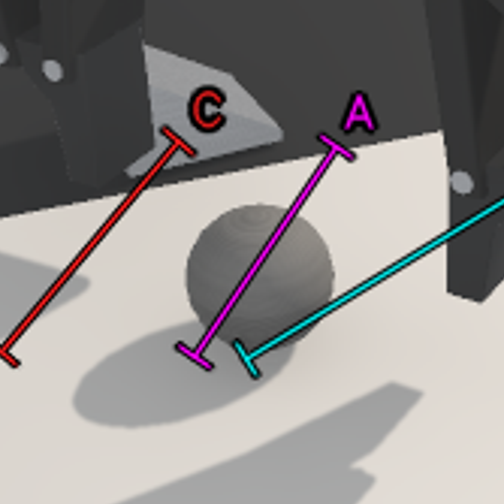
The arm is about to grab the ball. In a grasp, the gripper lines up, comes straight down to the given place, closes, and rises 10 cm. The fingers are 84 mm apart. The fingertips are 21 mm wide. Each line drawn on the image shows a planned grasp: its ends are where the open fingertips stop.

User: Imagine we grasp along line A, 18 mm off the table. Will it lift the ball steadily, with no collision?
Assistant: Yes
